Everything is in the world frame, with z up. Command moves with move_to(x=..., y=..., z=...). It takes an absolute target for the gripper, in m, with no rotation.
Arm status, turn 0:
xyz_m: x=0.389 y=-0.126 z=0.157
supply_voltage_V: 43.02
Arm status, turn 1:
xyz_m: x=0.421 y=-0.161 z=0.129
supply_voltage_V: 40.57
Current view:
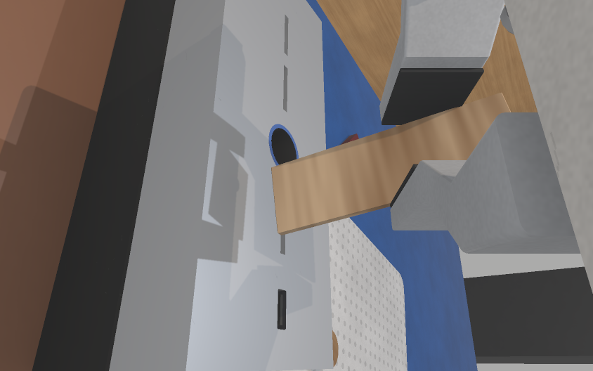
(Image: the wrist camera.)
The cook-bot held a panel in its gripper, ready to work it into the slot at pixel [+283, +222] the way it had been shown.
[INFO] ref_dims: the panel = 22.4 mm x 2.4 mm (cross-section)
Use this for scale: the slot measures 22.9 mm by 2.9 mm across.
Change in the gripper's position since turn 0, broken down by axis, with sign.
x=0.032 y=-0.035 z=-0.028

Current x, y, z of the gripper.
x=0.421 y=-0.161 z=0.129

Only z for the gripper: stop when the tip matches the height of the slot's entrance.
move_to(x=0.421, y=-0.161, z=0.119)

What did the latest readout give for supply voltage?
40.57 V
